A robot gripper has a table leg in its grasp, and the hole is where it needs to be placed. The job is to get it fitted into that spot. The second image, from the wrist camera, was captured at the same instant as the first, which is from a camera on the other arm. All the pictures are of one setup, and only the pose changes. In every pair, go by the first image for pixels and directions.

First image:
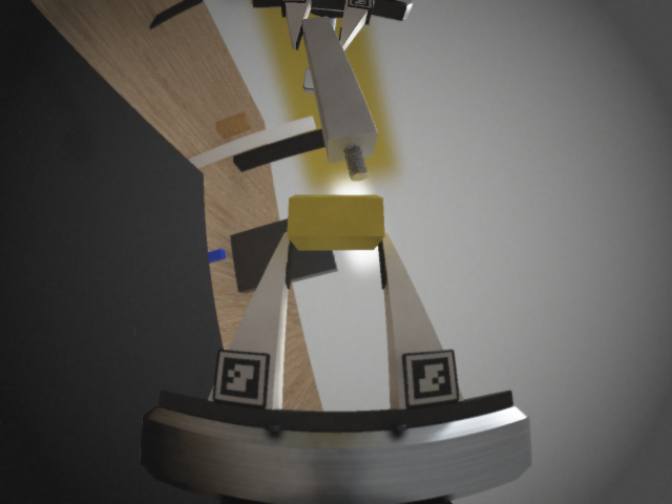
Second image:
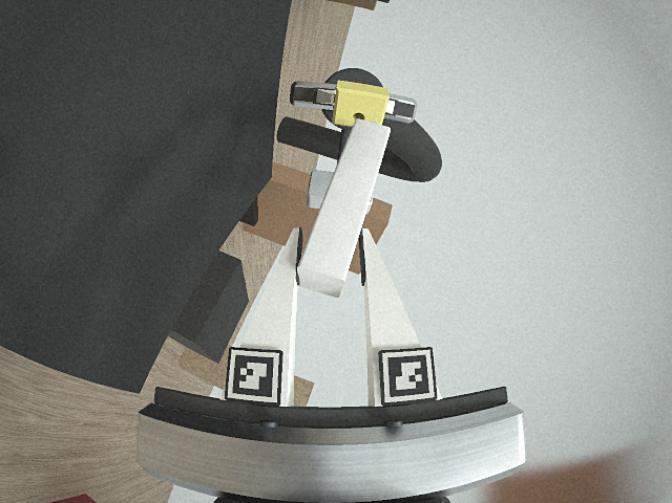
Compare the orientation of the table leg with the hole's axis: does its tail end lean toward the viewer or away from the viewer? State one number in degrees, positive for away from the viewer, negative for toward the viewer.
-1.4

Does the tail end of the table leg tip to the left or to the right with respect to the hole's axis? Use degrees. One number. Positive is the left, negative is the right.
11.5

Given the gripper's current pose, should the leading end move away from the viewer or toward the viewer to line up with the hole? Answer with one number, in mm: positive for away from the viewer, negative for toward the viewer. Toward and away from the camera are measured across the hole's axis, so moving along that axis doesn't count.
-2.4

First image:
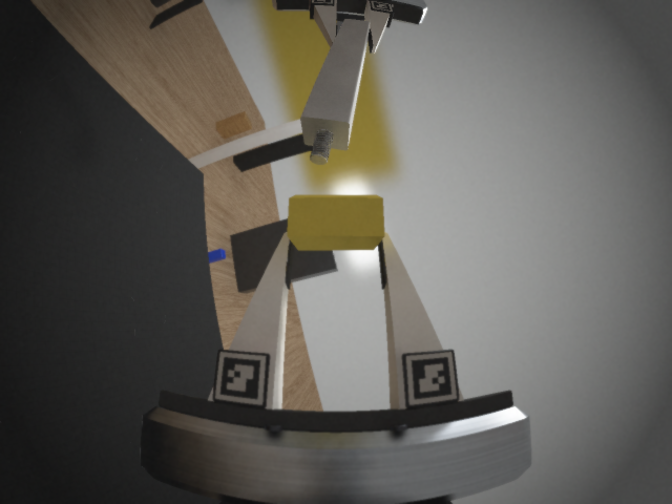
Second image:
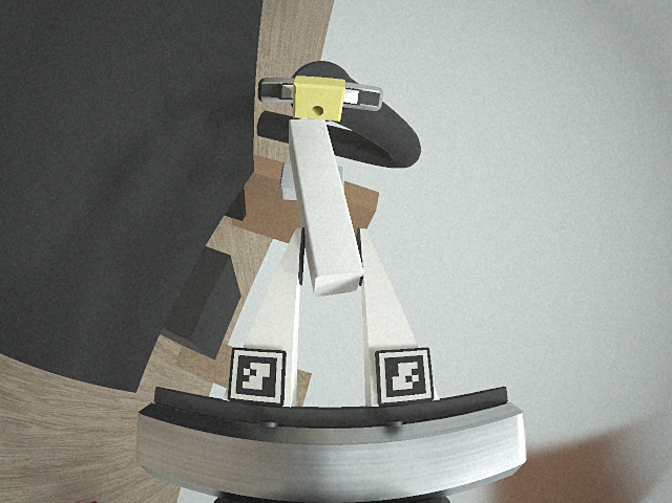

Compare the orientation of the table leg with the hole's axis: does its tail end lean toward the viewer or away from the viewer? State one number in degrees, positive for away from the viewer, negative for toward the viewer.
2.7

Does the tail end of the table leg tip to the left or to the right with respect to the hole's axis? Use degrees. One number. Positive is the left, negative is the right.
-10.8

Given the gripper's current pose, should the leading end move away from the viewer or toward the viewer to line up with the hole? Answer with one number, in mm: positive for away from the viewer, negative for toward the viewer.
-1.3

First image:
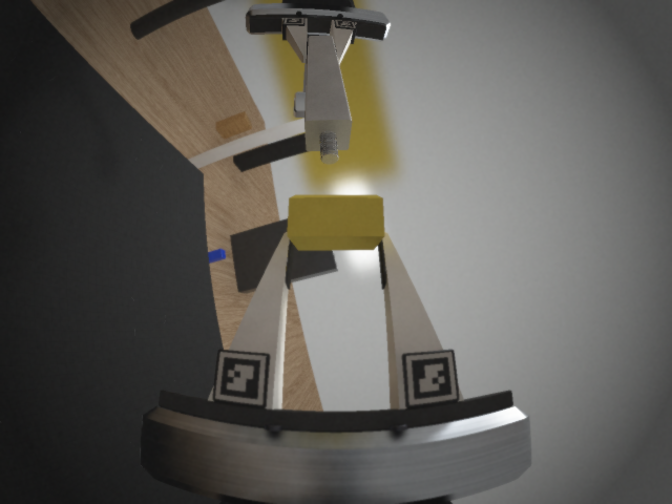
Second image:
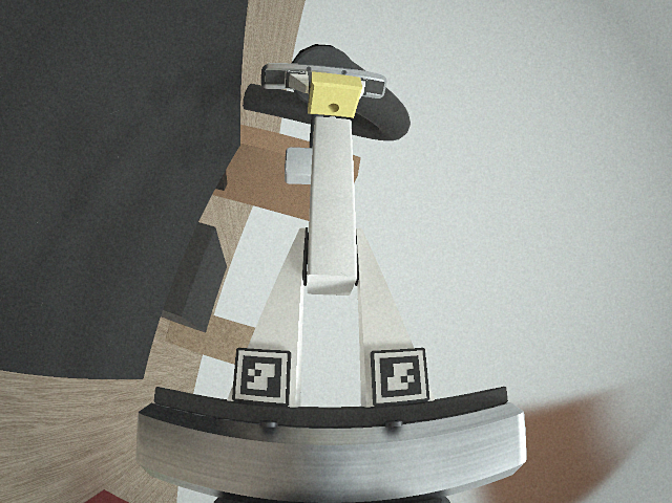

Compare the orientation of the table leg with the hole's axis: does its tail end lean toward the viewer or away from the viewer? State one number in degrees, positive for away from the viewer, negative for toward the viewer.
9.6

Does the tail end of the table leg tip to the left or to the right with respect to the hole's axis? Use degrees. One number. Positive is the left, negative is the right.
4.1

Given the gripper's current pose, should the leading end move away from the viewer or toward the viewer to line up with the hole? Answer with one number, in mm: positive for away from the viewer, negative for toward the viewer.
-4.6

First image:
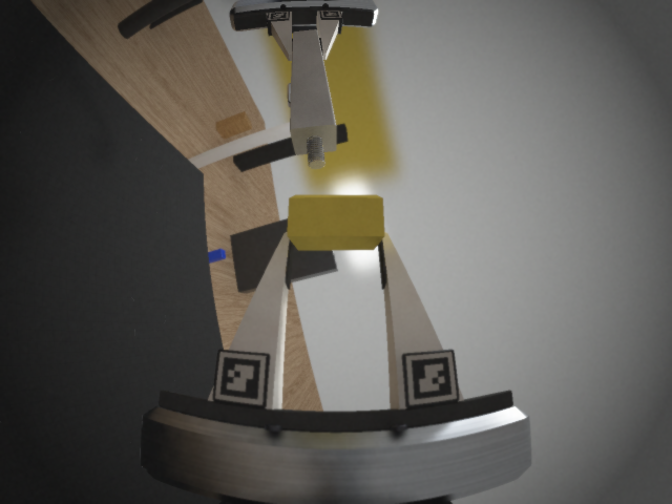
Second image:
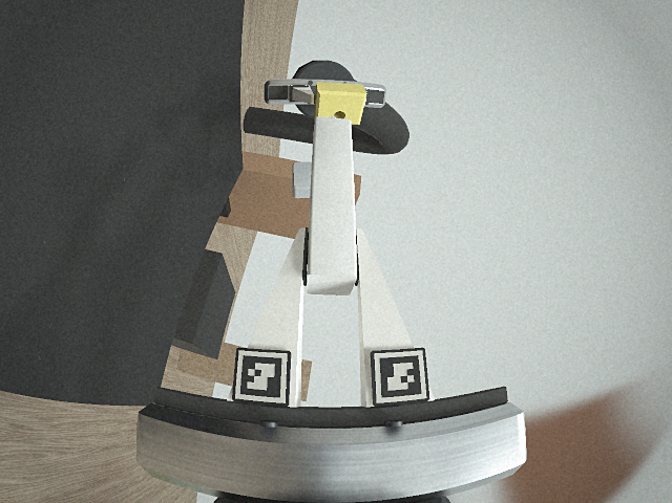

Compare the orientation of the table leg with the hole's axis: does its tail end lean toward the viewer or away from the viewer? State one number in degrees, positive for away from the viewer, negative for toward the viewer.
4.8

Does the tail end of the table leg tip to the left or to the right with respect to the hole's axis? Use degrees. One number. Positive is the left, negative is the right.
6.0

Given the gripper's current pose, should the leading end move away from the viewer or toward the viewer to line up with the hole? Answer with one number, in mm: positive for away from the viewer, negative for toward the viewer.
-9.5
